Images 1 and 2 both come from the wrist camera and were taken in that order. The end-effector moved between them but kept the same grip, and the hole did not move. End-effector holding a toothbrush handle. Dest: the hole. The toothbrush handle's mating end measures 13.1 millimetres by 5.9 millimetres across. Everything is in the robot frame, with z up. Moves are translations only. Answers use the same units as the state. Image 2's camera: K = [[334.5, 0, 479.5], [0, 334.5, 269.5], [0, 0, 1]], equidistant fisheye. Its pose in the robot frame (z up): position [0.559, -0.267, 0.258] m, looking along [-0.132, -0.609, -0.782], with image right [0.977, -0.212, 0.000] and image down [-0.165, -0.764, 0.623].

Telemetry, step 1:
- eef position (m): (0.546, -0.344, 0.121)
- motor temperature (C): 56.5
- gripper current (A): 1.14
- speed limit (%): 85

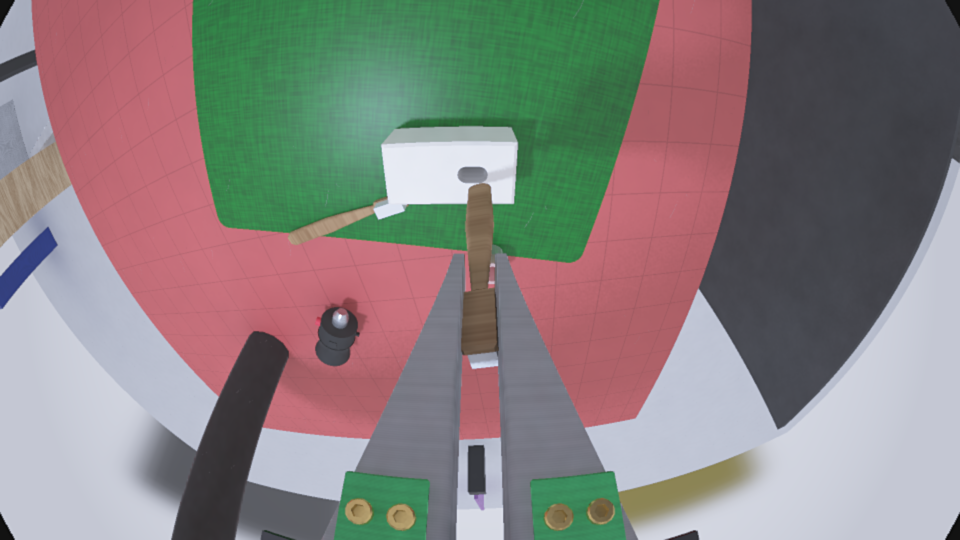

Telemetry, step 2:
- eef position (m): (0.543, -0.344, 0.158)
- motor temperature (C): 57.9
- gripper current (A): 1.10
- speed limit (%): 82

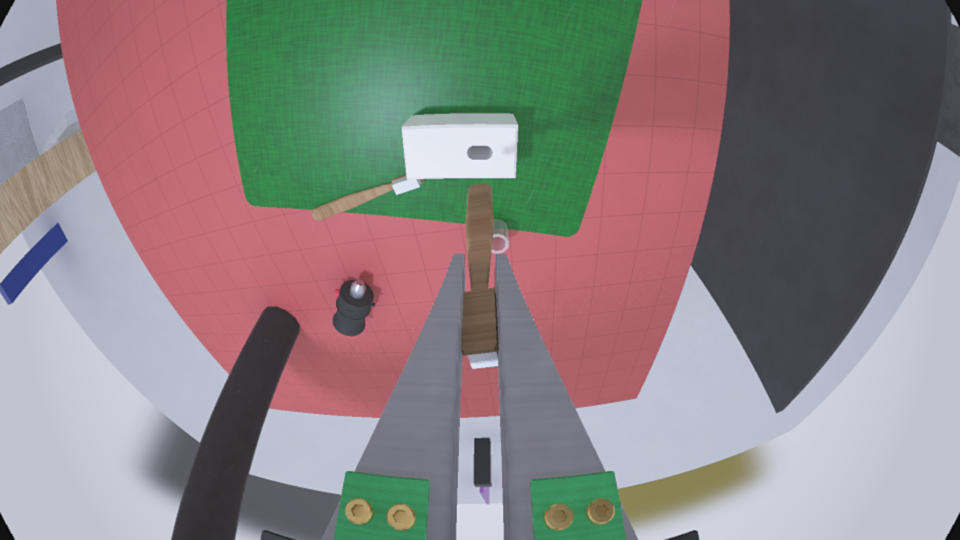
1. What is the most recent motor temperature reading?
57.9 C

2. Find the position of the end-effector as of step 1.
(0.546, -0.344, 0.121)

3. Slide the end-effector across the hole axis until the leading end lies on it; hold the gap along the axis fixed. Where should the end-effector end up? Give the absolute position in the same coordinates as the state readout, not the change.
(0.544, -0.339, 0.158)

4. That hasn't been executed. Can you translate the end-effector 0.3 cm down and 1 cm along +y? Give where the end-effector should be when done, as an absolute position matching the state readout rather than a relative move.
(0.543, -0.334, 0.155)
